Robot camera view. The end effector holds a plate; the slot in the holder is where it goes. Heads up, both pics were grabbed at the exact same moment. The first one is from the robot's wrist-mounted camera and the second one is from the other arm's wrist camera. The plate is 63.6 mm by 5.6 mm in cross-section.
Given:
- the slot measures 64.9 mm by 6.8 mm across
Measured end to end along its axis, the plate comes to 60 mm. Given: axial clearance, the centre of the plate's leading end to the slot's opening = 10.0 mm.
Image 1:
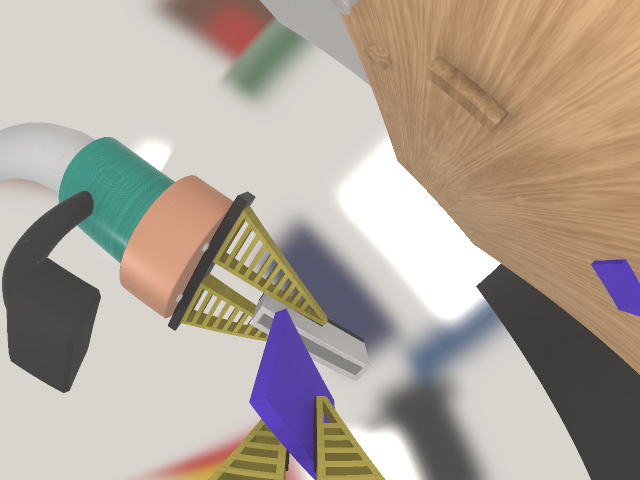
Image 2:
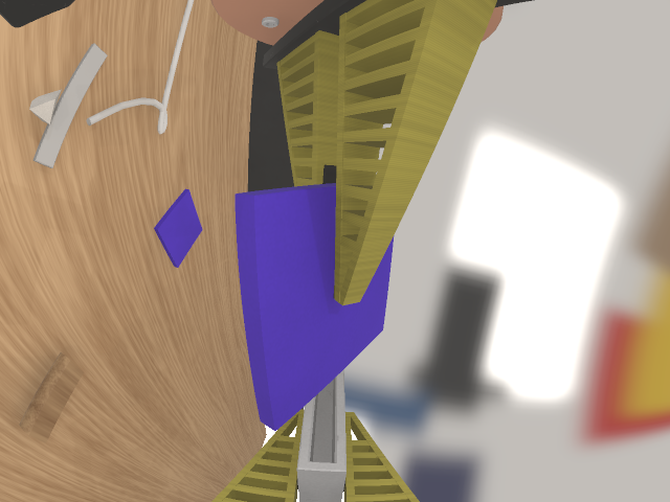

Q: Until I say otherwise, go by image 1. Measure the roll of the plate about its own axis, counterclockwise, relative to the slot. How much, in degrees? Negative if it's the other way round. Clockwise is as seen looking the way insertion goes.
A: -33
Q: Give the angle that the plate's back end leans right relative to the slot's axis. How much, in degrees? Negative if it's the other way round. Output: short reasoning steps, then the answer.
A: Leading end at x=307, y=361
50 mm back along its center line: x=303, y=438
If it were straight, that would be at x=305, y=440
The difference has a component of 2.0 px left
At about 2.72 px/mm, that's 2.0 / 2.72 = 0.7 mm
Its back end leans asin(0.7 / 50) = 1° that way, so its leading end points right
=> -1
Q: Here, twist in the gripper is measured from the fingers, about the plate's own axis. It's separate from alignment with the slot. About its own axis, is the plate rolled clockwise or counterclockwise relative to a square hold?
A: Counterclockwise
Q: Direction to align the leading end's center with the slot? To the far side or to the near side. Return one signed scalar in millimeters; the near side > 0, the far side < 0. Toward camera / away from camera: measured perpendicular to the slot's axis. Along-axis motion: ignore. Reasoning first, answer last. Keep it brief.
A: Image 1: leading end at x=307, y=361, slot at x=312, y=348
Image 2: leading end at x=334, y=369, slot at x=326, y=386
Let g be the gap along the axis, d the offset away from image 1's camera, and s the offset to the right in image 1
s ≈ -2.9 mm
In image 1 it looks 6.7 mm out along the axis: 0.59 g + 0.81 d + 0.01 s = 6.7
In image 2 it looks 2.4 mm across the axis (right is positive): 0.83 d - 0.55 s = 2.4
Solving: g = 10.1 mm, d = 1.0 mm
=> +1.0
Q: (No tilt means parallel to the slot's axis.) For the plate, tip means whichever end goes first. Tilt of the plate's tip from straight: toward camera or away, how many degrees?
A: Away, 2°
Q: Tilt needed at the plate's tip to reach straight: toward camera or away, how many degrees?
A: Toward, 2°
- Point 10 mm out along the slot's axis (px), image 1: x=313, y=359
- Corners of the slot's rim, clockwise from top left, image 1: x=264, y=314, x=363, y=368, x=355, y=376, x=257, y=323
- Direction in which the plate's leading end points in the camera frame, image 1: [-0.02, -0.23, 0.97]
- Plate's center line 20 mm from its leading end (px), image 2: x=336, y=319
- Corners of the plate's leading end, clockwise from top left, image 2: x=260, y=421, x=371, y=326, x=383, y=330, x=275, y=432
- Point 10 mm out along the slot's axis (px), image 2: x=327, y=365
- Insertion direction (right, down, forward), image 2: [-0.06, 0.96, 0.29]
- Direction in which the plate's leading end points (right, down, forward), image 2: [-0.04, 0.95, 0.32]
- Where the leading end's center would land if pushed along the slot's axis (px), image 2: x=332, y=390
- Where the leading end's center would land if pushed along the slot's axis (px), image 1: x=307, y=349
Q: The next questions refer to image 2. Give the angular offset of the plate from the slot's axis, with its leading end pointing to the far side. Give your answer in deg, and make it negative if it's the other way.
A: +2
